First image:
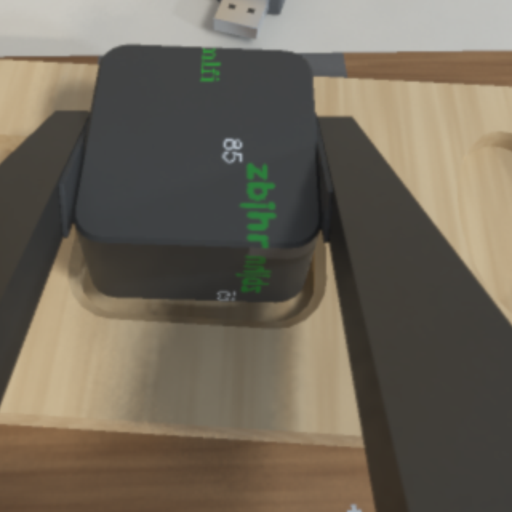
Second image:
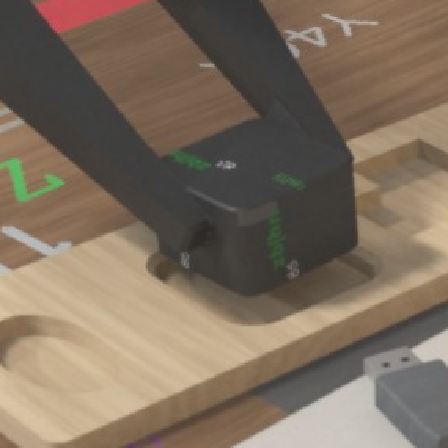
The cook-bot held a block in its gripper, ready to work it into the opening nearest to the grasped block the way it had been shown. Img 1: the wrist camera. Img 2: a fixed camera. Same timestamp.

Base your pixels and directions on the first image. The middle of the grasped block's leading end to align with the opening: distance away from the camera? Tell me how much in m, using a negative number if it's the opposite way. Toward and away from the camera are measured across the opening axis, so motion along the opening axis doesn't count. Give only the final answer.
+0.002
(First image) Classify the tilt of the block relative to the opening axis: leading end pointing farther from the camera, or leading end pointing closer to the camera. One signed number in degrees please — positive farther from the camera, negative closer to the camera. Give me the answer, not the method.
+2
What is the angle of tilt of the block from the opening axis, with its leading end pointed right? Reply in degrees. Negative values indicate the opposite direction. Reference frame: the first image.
-1
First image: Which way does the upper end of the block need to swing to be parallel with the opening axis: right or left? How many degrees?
left, 1°
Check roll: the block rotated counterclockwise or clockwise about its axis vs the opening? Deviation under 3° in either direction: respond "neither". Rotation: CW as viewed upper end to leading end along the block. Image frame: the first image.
neither
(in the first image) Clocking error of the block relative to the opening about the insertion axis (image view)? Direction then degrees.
CCW 2 deg
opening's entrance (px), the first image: (204, 202)
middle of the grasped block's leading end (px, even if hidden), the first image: (201, 201)
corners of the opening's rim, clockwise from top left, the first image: (112, 106), (313, 117), (317, 320), (69, 305)
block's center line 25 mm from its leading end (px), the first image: (202, 134)
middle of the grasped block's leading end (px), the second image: (258, 247)
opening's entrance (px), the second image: (264, 265)
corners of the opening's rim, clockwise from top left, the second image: (140, 262), (279, 206), (389, 268), (248, 329)
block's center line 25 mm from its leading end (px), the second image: (250, 162)
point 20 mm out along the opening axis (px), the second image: (260, 197)
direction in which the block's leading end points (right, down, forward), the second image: [0.04, 0.83, 0.55]
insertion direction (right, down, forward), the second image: [0.00, 0.83, 0.55]
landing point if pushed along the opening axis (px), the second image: (259, 261)
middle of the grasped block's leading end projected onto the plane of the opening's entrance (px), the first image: (202, 211)
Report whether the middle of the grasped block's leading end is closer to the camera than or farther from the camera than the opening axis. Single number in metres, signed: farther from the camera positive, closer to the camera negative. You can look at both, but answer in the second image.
+0.002
